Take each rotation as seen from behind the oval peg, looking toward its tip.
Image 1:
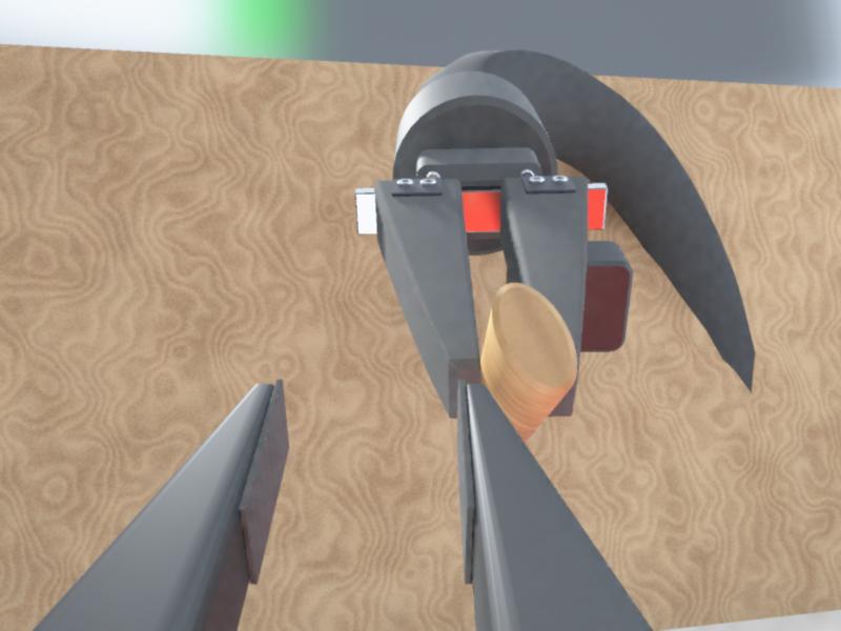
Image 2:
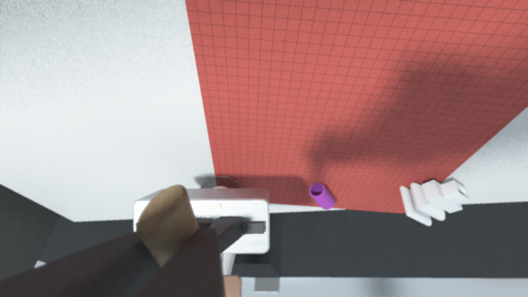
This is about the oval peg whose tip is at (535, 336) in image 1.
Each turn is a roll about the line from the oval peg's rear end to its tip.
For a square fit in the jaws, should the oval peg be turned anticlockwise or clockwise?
anticlockwise
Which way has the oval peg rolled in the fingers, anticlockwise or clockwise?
clockwise
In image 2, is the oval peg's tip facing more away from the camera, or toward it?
away
